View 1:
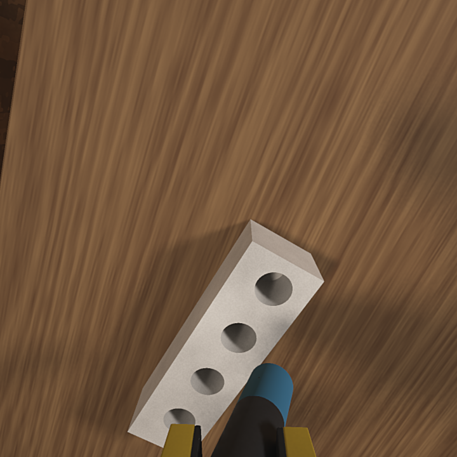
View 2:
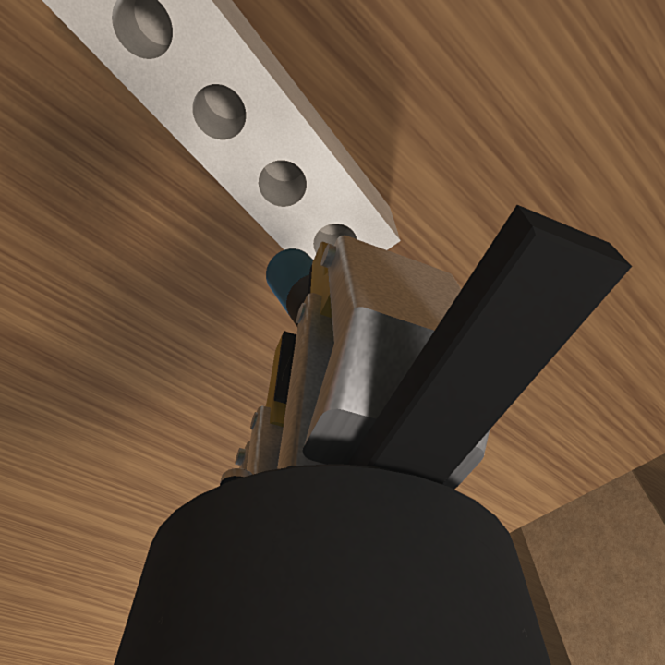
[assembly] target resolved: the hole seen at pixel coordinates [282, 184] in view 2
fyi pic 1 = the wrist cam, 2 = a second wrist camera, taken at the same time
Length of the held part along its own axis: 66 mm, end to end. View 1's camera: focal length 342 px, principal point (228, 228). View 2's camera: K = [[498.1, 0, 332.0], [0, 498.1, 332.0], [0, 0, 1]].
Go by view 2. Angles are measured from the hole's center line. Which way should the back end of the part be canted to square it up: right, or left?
It should be canted left.
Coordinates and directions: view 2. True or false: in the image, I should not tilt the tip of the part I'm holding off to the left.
True
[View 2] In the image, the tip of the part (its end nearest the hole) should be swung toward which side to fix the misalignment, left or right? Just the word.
right
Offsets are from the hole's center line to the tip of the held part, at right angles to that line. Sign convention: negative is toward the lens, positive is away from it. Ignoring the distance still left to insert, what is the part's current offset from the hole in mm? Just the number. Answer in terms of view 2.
15.7
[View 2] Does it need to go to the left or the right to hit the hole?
left
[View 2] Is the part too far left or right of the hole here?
right
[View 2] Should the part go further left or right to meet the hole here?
left
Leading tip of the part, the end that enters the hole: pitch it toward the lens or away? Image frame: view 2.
Toward the lens
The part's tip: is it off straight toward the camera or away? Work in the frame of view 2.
Away, by 11.6°.
